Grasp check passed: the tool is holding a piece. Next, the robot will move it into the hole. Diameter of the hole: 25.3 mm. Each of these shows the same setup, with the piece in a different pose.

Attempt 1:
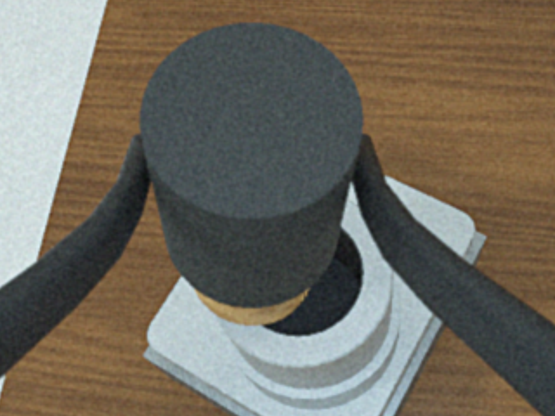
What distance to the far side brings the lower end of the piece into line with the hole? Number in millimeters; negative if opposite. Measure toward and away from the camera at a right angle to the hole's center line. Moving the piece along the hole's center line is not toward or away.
-3

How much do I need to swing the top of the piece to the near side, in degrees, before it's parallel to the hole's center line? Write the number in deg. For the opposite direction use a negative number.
-3

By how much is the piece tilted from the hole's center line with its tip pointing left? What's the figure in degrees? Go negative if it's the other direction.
8
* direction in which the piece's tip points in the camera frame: [0.00, 0.42, 0.91]

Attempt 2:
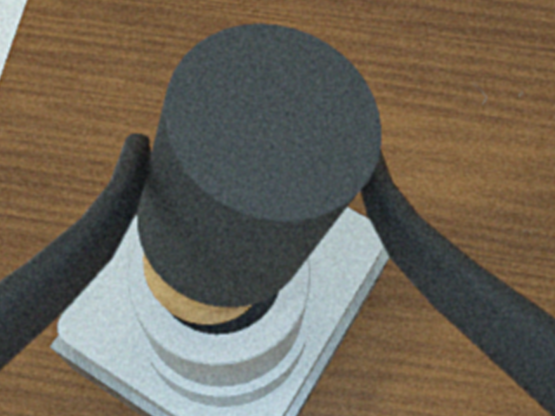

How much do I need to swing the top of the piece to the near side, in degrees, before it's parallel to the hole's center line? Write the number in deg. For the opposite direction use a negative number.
-2

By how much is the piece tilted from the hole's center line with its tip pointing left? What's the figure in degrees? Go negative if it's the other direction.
11
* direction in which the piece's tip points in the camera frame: [-0.20, 0.41, 0.89]

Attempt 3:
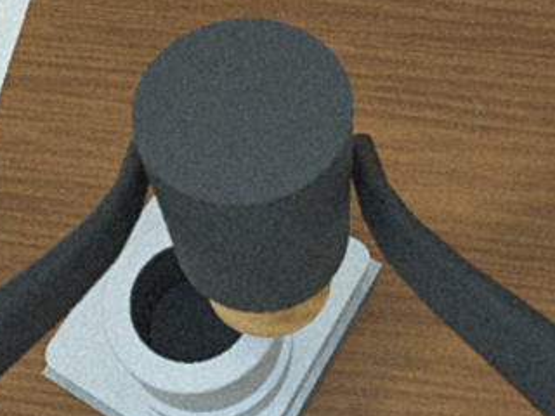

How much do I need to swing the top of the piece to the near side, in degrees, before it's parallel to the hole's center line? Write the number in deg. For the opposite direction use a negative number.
4

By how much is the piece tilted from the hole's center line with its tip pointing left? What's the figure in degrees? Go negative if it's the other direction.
-1
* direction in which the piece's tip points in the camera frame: [0.08, 0.48, 0.87]

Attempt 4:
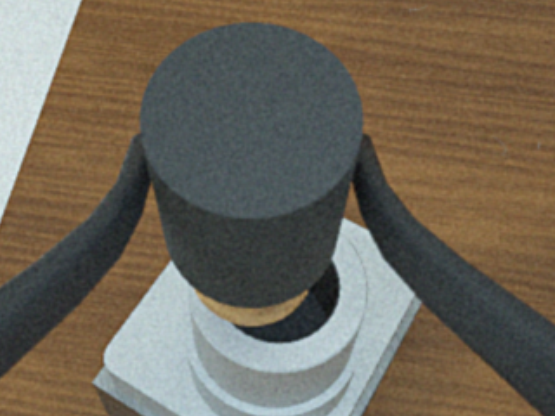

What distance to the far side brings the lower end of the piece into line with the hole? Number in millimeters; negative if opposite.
1

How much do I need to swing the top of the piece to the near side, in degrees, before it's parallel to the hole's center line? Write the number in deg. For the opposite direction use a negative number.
-8

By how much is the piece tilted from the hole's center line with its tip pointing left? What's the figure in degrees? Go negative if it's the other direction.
0
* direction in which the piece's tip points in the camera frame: [0.00, 0.42, 0.91]

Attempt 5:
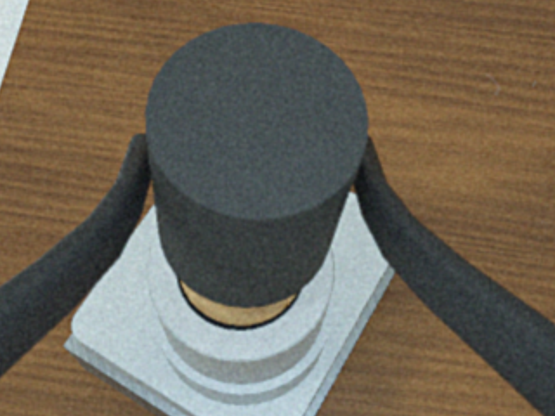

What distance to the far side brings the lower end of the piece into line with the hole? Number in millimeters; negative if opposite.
0

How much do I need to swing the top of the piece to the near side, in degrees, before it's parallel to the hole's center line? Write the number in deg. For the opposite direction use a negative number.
0

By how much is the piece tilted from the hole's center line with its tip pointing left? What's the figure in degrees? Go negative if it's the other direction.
3
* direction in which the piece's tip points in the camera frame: [-0.05, 0.42, 0.91]

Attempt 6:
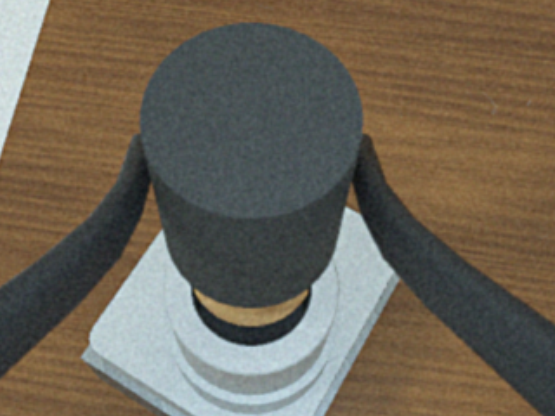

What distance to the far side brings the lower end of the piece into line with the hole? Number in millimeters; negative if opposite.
0

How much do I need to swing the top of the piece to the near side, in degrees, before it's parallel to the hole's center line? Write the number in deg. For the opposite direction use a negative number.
0

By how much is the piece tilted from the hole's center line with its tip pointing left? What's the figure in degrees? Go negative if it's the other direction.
0
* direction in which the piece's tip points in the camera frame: [0.00, 0.42, 0.91]
